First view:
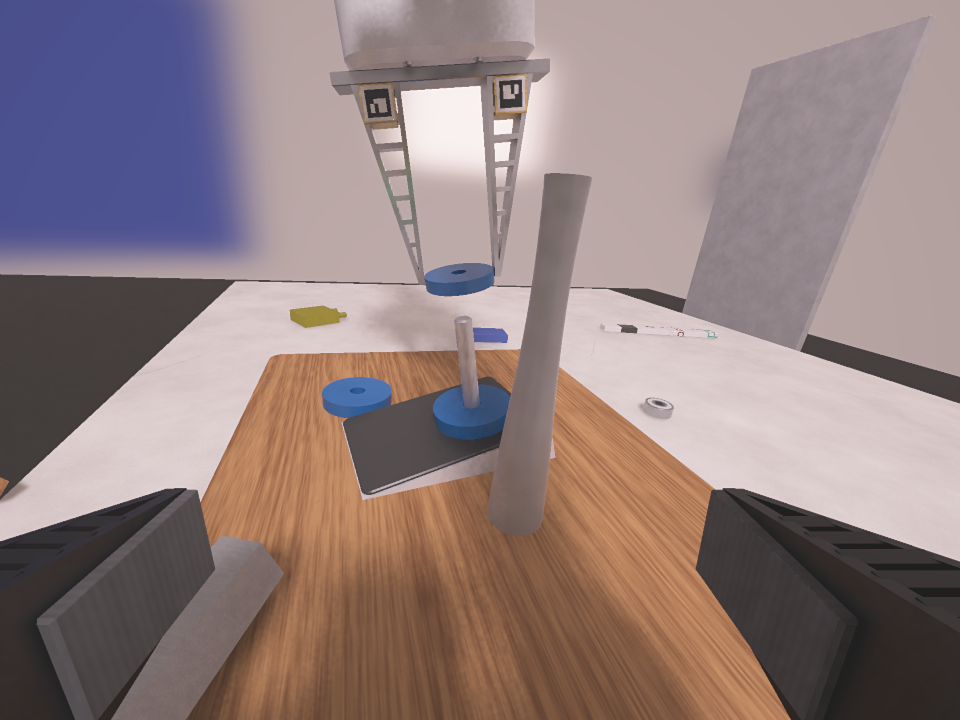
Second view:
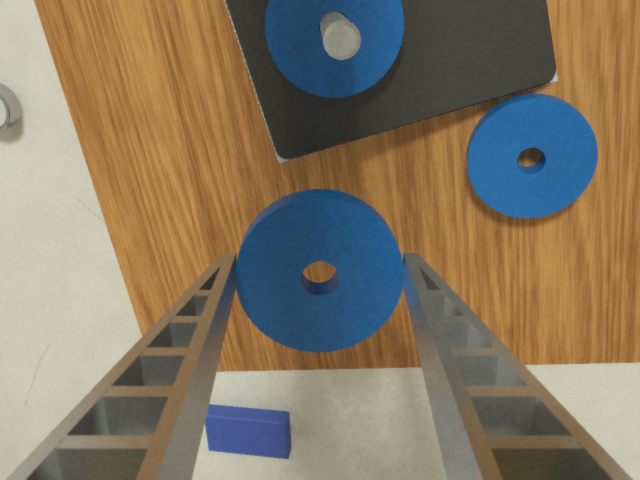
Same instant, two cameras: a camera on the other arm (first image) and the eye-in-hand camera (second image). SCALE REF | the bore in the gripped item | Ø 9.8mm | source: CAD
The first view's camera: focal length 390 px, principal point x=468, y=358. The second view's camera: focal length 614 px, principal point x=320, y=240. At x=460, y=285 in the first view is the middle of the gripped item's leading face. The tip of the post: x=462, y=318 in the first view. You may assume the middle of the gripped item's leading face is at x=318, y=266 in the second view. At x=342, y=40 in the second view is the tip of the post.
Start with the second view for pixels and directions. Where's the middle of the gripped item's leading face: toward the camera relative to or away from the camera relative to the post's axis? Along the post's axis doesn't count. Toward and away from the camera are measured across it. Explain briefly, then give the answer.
The second view: leading end at x=318, y=266, post at x=342, y=40
The first view: leading end at x=460, y=285, post at x=462, y=318
Let g be the gap along the axis, d the offset away from the second view's camera, and s the offset to the right in the second view
s ≈ -12.2 mm
In the second view it looks 47.2 mm out along the axis: 0.09 g + 0.9 d + 0.42 s = 47.2
In the first view it looks 21.3 mm out along the axis: 0.94 g + 0.32 d - 0.06 s = 21.3
Solving: g = 2.2 mm, d = 57.9 mm
So: Away
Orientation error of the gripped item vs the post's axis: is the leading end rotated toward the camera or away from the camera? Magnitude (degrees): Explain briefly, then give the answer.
If it were straight, the gripped item would be seen about 25° from end-on
It's seen about 23° from end-on
Its rear end leans 25 - 23 = 2° toward the camera, so its leading end points away from the camera
So: Away, 2°
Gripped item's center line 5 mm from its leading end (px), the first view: x=459, y=277
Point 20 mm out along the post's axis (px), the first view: x=458, y=279
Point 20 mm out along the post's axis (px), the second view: x=346, y=48
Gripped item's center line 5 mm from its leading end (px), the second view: x=319, y=273
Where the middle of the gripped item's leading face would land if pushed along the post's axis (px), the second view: x=318, y=263
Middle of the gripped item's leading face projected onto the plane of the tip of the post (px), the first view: x=460, y=287
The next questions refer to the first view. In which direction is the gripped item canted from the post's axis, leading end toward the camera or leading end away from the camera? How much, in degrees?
Away, 2°
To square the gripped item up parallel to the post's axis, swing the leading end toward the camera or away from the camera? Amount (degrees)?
Toward, 2°
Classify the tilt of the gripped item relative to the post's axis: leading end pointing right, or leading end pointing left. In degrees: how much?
Right, 1°
